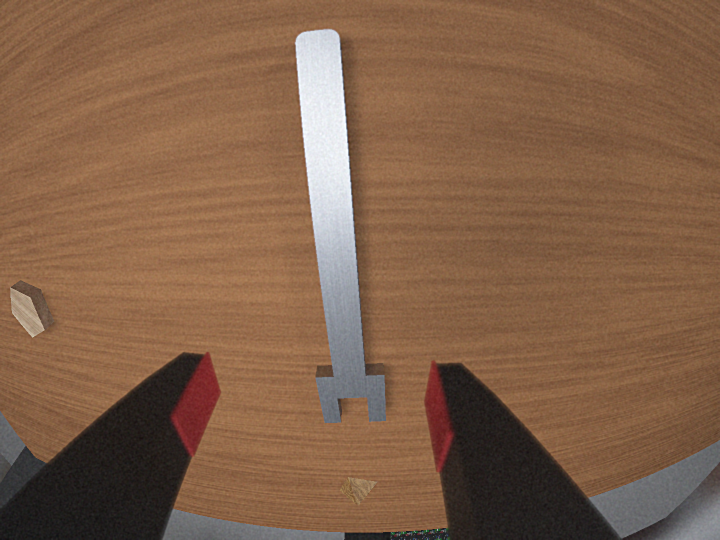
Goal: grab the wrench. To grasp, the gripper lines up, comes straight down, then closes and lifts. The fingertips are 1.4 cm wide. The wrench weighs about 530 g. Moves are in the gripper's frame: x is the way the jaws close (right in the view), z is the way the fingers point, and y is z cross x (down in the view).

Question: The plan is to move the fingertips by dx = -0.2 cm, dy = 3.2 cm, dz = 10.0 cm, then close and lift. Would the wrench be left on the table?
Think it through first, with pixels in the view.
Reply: Open fingertips: [287, 293] and [387, 295]
Their height above the table: 1.7 cm
Way in: clear.
Between the pads: nothing. They close 0.5 cm short of it.
Answer: Yes.

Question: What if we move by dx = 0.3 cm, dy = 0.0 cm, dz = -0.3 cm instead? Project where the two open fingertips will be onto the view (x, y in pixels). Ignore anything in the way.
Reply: [222, 381] and [441, 390]

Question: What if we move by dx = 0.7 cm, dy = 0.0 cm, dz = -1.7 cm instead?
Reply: [221, 427] and [471, 434]

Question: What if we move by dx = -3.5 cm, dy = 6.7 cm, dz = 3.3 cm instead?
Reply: [203, 425] and [316, 437]
